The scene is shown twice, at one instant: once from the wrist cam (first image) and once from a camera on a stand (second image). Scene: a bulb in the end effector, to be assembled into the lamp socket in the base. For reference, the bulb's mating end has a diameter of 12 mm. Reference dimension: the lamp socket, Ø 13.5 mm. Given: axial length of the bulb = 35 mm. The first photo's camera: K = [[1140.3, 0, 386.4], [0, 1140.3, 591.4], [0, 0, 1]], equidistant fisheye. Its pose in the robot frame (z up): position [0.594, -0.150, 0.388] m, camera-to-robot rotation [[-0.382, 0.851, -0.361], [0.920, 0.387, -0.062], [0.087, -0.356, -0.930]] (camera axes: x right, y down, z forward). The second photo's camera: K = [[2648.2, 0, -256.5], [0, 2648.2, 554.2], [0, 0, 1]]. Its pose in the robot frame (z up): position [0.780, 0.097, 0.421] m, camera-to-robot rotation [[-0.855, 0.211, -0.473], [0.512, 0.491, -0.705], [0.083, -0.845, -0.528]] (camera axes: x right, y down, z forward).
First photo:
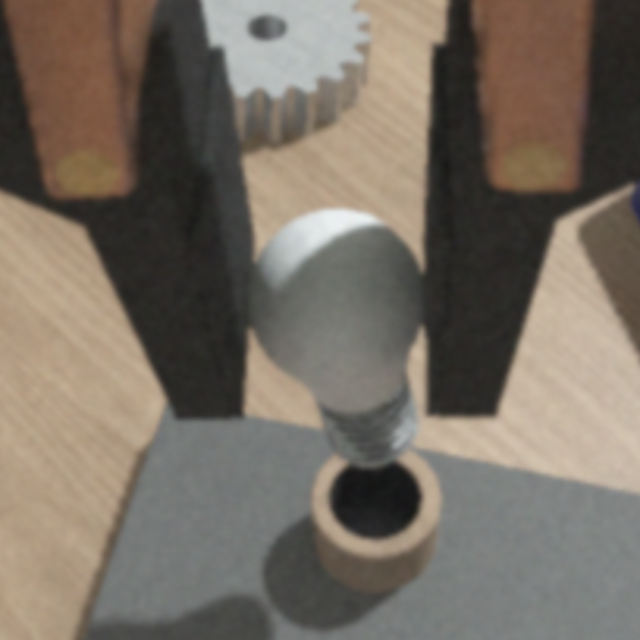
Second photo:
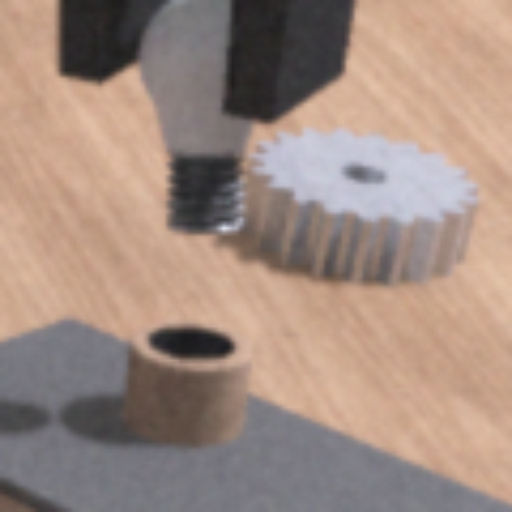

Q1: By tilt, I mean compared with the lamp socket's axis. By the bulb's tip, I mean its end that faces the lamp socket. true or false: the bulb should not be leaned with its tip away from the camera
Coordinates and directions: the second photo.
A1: false
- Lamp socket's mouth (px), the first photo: (375, 497)
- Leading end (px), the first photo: (373, 431)
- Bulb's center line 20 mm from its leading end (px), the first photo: (344, 327)
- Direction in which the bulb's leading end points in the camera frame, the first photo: [0.16, 0.47, 0.87]
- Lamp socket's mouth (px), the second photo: (191, 343)
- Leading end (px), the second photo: (204, 227)
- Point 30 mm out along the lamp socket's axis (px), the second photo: (213, 154)
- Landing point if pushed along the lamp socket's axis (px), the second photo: (191, 343)
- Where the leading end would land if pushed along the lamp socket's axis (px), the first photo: (375, 497)
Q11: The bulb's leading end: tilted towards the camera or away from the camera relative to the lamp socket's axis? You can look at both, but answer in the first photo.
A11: Towards
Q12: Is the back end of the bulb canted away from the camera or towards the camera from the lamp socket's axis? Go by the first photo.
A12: Away
